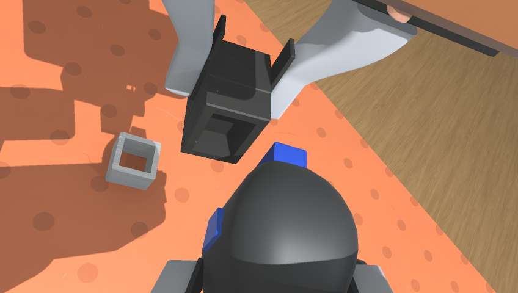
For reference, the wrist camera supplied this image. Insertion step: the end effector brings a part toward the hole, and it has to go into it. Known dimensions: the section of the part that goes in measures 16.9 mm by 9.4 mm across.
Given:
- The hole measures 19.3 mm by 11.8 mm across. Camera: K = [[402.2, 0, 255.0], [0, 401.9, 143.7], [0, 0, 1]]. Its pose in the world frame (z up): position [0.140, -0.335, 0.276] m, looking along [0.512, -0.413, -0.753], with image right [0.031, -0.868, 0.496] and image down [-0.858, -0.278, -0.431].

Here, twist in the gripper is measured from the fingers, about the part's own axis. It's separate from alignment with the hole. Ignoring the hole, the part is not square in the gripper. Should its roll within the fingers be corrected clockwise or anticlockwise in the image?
Anticlockwise
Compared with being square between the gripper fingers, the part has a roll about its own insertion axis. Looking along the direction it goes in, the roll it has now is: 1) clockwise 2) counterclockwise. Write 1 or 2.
1
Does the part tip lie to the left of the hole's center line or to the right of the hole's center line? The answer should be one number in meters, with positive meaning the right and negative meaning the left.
0.016
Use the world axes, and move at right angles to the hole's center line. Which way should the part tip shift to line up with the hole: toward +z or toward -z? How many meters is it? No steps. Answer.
0.001 m -z
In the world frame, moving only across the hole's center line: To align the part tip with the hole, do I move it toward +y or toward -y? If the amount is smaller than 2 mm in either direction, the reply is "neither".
+y
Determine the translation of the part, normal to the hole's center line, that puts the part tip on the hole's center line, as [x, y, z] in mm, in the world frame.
[0.0, 17.4, -0.9]
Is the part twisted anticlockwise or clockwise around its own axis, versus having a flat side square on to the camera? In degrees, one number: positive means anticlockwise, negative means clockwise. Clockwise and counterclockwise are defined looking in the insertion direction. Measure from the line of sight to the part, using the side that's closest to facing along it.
-22
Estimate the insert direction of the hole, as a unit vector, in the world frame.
[1.00, 0.00, -0.04]
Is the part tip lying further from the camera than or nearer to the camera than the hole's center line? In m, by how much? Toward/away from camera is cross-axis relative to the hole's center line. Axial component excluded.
0.008 m further
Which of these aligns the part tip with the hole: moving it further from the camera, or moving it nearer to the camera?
Nearer
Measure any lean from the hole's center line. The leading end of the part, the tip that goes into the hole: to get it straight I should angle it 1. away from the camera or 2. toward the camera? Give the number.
2
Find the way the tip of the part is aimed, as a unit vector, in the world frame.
[1.00, -0.08, -0.03]
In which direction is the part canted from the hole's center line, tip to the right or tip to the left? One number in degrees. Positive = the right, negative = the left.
4
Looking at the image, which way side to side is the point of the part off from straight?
Right
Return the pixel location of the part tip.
(278, 160)
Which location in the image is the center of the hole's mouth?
(222, 138)
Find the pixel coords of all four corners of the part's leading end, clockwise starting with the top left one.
(275, 141), (305, 150), (281, 176), (254, 169)
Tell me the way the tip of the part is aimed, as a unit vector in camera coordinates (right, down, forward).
[0.09, -0.82, 0.57]
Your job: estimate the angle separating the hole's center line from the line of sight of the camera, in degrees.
57
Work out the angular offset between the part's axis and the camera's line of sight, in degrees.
57
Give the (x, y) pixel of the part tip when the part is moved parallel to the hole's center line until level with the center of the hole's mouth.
(278, 153)
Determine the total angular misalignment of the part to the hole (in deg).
5
